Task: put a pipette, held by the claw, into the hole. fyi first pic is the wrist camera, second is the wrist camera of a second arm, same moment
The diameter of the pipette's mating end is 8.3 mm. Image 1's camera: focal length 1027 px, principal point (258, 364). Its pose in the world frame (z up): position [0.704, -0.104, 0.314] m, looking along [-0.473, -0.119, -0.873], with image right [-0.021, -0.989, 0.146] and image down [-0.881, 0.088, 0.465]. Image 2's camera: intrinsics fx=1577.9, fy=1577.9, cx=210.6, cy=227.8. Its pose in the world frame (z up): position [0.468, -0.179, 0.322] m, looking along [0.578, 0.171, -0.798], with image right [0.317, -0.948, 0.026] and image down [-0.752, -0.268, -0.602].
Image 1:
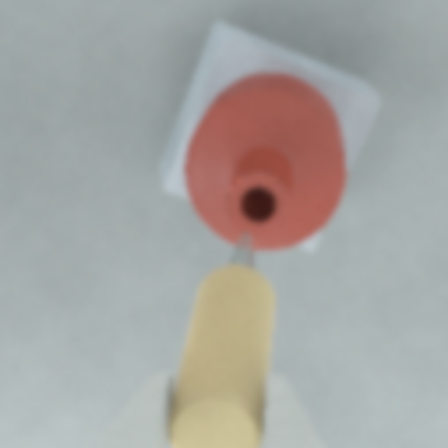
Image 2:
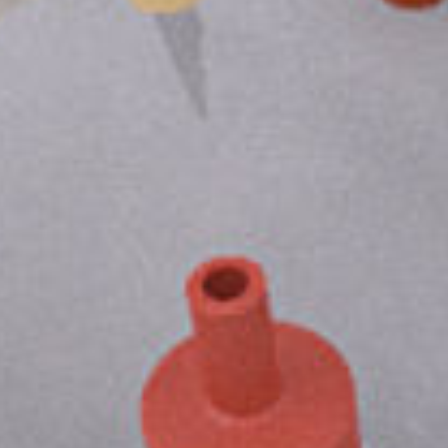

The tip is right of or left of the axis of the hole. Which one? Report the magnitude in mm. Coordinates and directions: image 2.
right, 1.2 mm
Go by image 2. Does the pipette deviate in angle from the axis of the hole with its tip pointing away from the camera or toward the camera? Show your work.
Tip at (202, 116)
20 mm back along its center line: (179, 27)
If it were straight, that would be at (184, 19)
The difference has a component of 7.1 px toward the camera
At about 3.88 px/mm, that's 7.1 / 3.88 = 1.8 mm
Its back end leans asin(1.8 / 20) = 5° that way, so its tip points away from the camera
Answer: away
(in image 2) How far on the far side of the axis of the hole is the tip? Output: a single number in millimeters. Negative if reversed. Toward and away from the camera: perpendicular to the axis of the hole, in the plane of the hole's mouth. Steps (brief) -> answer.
Image 2: tip at (202, 116), hole at (225, 283)
Image 1: tip at (246, 236), hole at (258, 204)
Let g be the gap along the axis, d the offset away from image 2's camera, and s the offset to the right in image 2
s ≈ 1.2 mm
In image 2 it looks 27.6 mm out along the axis: 0.69 g + 0.72 d = 27.6
In image 1 it looks 6.4 mm out along the axis: 0.25 g - 0.75 d - 0.61 s = 6.4
Solving: g = 37.0 mm, d = 2.8 mm
Answer: 2.8
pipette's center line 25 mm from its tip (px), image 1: (237, 290)
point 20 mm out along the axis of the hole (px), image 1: (253, 228)
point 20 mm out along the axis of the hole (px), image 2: (210, 203)
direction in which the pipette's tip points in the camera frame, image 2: [0.17, 0.63, 0.76]
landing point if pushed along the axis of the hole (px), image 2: (229, 270)
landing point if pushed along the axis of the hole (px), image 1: (256, 190)
